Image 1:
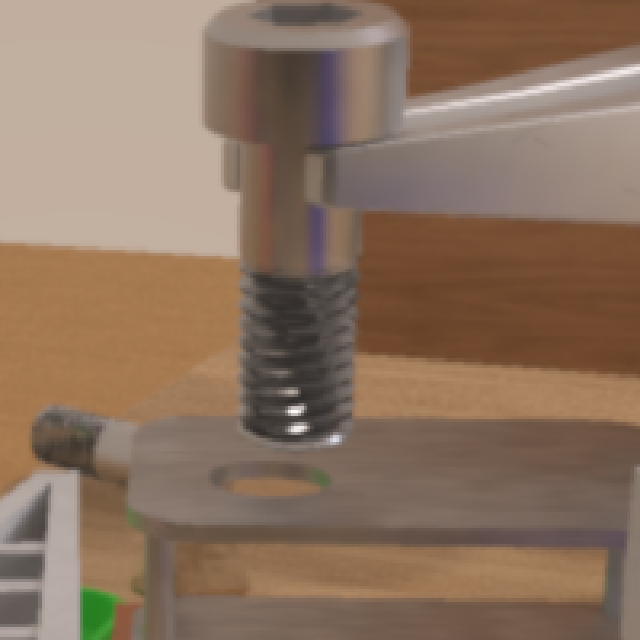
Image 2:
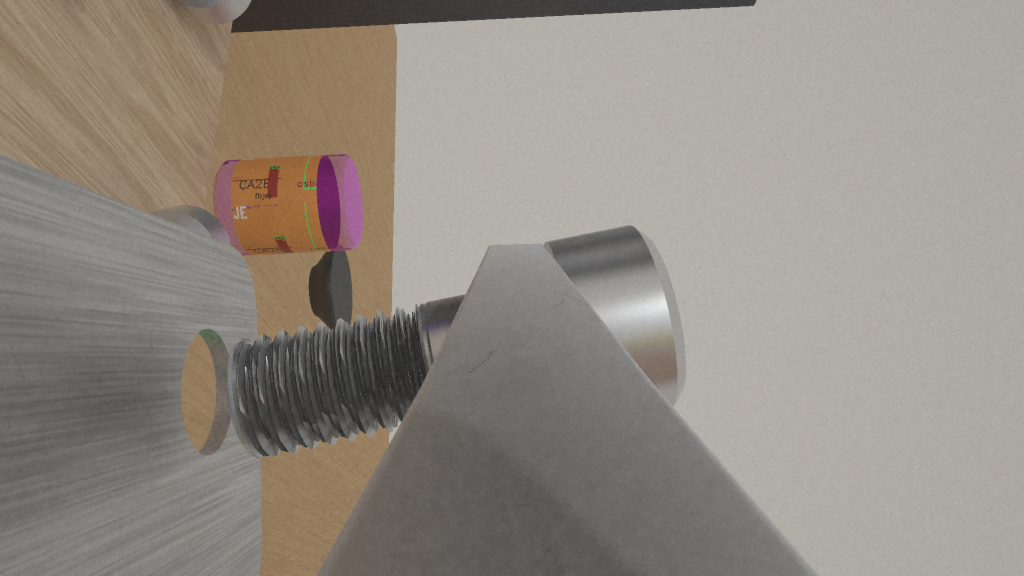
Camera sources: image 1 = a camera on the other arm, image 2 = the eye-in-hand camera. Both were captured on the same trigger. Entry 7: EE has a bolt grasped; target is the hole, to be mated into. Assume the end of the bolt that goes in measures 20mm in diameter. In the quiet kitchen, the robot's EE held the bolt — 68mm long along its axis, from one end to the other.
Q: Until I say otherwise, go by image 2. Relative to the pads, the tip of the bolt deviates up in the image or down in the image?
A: down

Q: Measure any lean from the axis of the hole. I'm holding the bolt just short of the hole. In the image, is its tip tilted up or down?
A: Down

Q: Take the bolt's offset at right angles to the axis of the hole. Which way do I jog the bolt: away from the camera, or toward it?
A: away

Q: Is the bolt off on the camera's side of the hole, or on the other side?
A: the camera's side
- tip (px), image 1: [295, 430]
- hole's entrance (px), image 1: [269, 478]
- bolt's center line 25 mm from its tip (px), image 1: [298, 287]
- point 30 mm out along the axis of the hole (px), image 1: [275, 301]
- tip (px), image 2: [248, 399]
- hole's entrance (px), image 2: [209, 391]
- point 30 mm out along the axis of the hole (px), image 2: [389, 381]
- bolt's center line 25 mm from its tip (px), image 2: [401, 367]
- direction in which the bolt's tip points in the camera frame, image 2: [-0.98, 0.20, -0.04]
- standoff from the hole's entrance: 8 mm
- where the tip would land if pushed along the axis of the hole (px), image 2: [199, 401]
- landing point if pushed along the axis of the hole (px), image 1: [293, 475]
